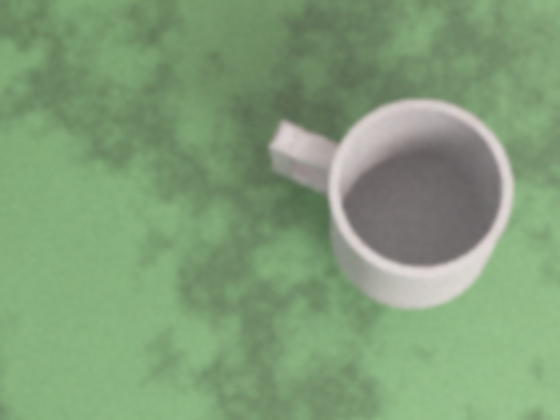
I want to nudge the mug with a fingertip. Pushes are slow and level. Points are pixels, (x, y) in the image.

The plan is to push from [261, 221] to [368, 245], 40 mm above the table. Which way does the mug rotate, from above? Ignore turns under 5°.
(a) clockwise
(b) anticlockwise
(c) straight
b
